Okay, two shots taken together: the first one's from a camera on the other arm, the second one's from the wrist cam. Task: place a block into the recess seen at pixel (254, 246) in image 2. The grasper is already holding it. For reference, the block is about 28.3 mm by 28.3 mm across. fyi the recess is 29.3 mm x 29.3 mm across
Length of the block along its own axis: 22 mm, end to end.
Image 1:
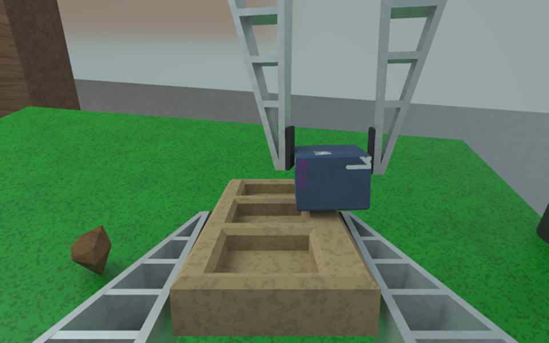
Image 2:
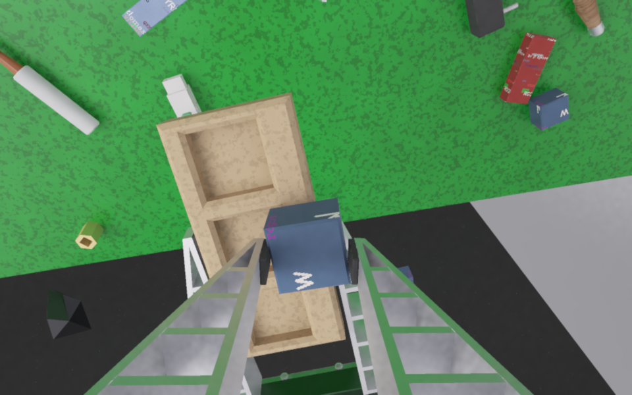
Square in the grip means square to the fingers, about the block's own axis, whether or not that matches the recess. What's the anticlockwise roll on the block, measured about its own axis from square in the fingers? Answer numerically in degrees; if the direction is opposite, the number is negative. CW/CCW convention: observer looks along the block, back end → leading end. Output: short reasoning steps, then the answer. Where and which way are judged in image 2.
Across its leading end, its midline runs from (279, 237) to (340, 228)
Square in the fingers, that would run from (278, 232) to (340, 233)
So it's rolled about 11° anticlockwise
So: 11

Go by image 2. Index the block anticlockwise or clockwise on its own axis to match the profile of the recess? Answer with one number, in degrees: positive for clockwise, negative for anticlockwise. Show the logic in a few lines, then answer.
Across its leading end, its midline runs from (279, 237) to (340, 228)
Matched to the recess, that would run from (279, 238) to (340, 227)
So it's rolled about 2° clockwise
So: -2

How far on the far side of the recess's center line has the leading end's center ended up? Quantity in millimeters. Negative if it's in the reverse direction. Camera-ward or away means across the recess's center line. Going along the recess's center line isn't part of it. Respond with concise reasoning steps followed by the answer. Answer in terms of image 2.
Image 2: leading end at (309, 233), recess at (254, 246)
Image 1: leading end at (328, 200), recess at (269, 209)
Let g be the gap along the axis, d the offset away from image 2's camera, and s the offset to the right in image 2
s ≈ 22.7 mm
In image 2 it looks -11.4 mm out along the axis: 0.46 g + 0.88 d - 0.12 s = -11.4
In image 1 it looks 3.4 mm out along the axis: 0.95 g - 0.28 d - 0.12 s = 3.4
Solving: g = 3.1 mm, d = -11.5 mm
So: -11.5

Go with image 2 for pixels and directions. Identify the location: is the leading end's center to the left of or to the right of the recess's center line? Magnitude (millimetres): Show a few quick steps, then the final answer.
Leading end at (309, 233), recess at (254, 246)
Gap along the axis ≈ 3.0 mm
Pushed straight in, it lands at (309, 230)
Its miss has a component of 52.5 px to the right
Scale that way ≈ 2.31 px/mm
Offset = 52.5 / 2.31 = 22.7 mm
So: 22.7 mm right
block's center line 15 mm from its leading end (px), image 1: (328, 166)
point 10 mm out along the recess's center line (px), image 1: (269, 186)
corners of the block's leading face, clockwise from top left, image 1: (296, 193), (354, 192), (366, 210), (298, 211)
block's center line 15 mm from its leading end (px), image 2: (308, 249)
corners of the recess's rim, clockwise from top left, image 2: (212, 223), (279, 209), (294, 268), (231, 281)
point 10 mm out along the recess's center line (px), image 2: (251, 257)
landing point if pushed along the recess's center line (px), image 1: (328, 207)
